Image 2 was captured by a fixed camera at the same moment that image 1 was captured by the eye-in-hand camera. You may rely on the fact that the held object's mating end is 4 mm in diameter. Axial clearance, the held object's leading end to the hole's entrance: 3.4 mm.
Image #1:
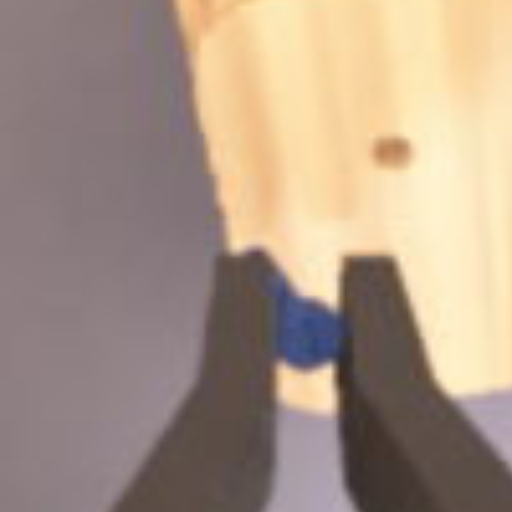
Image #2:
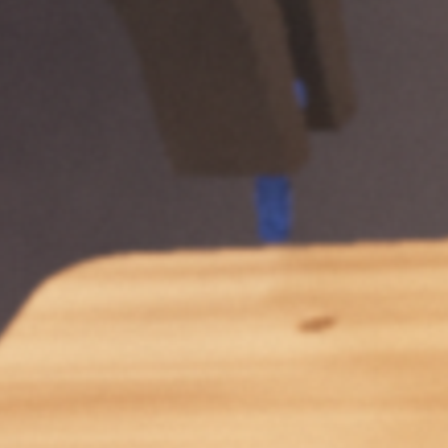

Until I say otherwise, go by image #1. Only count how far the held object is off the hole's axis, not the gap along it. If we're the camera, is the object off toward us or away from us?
away from us

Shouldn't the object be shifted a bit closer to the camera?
Yes

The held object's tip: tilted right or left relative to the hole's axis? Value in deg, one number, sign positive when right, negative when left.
-15

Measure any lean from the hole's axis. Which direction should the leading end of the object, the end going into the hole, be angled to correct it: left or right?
right

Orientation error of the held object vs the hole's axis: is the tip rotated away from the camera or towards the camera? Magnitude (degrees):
15° away
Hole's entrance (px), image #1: [392, 155]
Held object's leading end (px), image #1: [254, 259]
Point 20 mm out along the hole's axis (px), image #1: [412, 262]
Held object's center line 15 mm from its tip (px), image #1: [288, 308]
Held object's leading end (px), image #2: [274, 233]
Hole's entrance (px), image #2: [316, 322]
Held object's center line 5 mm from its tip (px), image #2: [273, 204]
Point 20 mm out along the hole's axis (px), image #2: [284, 169]
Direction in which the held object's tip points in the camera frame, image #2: [0.08, 0.79, 0.60]
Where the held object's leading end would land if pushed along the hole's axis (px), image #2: [279, 257]
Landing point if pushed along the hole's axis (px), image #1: [253, 242]

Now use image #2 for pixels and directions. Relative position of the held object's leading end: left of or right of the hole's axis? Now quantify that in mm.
2.8 mm left

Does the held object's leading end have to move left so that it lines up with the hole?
No
